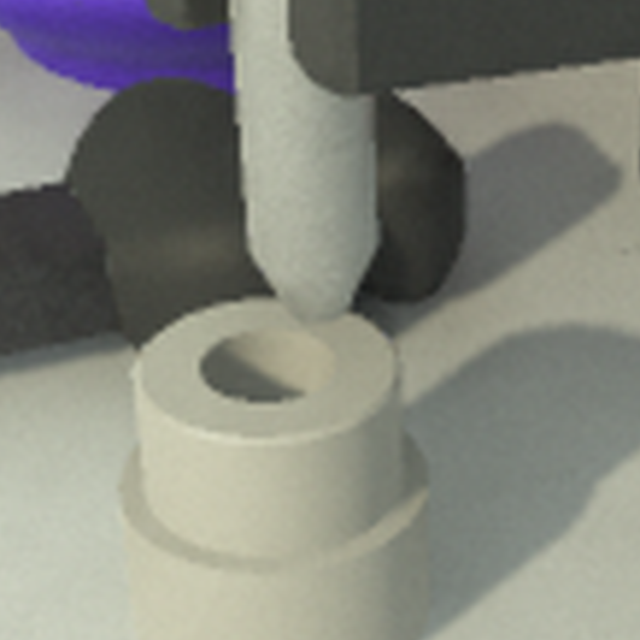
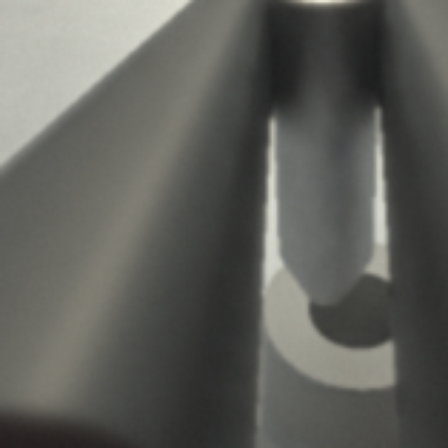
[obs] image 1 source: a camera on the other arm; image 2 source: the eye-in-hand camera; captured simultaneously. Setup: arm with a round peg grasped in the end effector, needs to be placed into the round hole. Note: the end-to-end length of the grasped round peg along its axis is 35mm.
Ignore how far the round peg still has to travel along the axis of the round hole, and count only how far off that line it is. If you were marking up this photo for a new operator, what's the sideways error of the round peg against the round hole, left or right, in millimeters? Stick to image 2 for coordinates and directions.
Left, 3.2 mm

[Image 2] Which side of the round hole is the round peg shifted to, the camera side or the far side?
The camera side, 2.3 mm.

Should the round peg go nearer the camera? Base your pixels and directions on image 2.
No

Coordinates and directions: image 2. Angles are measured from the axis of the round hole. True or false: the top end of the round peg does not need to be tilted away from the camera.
True

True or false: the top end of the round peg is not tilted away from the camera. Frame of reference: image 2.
False

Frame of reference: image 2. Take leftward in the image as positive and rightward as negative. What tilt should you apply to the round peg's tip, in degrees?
1.6°

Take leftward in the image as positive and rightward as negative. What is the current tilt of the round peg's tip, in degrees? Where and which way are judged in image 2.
-1.6°
